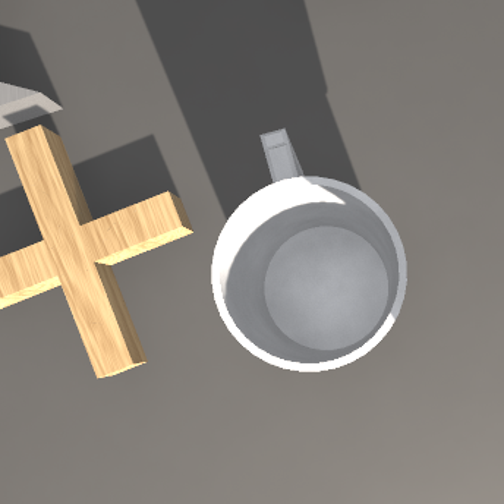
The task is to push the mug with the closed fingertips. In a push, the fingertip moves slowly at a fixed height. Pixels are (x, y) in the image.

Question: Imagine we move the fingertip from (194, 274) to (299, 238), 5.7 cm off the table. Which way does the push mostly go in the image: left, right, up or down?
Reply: right

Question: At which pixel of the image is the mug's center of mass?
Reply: (318, 272)

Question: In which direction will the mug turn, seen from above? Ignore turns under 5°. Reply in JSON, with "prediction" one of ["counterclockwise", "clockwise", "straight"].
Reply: {"prediction": "clockwise"}
